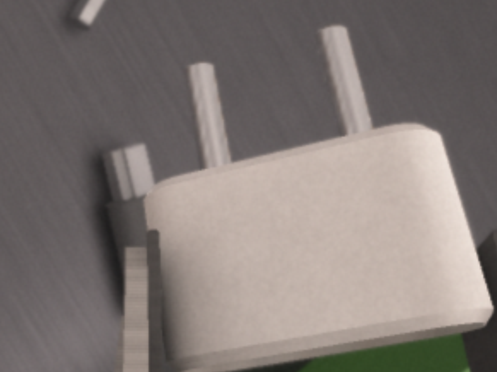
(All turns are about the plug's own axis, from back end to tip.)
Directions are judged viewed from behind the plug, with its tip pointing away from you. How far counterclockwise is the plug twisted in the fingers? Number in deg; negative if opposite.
21.6
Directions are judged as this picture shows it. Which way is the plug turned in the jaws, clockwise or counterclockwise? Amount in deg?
counterclockwise, 21.6°
